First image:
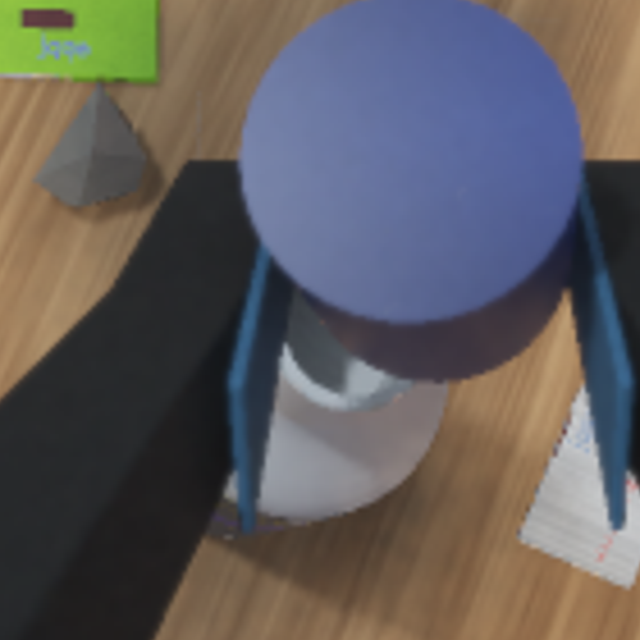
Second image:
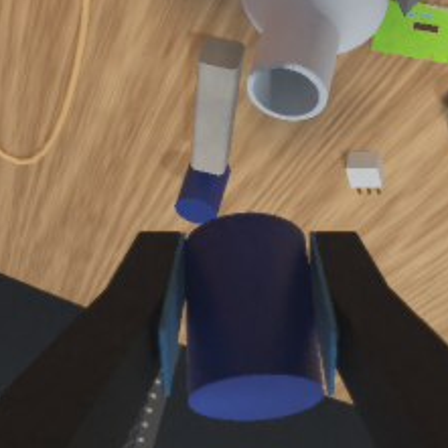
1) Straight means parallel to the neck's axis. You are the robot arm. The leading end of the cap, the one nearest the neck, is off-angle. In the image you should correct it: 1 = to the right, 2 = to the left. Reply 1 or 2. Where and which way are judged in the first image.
2
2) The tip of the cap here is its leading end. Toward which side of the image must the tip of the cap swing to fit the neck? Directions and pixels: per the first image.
Left
